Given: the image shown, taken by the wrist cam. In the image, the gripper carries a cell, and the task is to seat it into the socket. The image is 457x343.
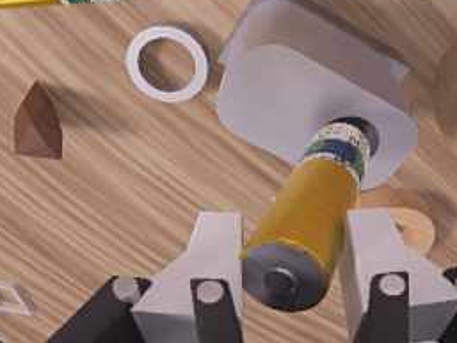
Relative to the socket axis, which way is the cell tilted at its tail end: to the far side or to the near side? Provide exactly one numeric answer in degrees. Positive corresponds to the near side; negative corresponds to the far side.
15.3
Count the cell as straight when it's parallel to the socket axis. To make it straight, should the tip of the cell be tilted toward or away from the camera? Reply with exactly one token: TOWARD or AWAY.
TOWARD
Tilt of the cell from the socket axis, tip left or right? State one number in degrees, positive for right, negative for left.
12.3
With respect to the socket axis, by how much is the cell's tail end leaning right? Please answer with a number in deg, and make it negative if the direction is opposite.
-12.3
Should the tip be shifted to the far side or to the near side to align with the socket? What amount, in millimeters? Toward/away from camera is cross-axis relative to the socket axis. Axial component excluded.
4 mm to the far side
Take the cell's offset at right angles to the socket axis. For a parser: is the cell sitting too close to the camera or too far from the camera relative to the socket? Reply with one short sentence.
It is too close to the camera.
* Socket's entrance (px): (348, 143)
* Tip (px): (340, 150)
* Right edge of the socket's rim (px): (379, 137)
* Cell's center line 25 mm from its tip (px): (324, 186)
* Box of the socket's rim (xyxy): [316, 116, 379, 168]
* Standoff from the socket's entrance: 9 mm
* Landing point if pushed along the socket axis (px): (338, 133)
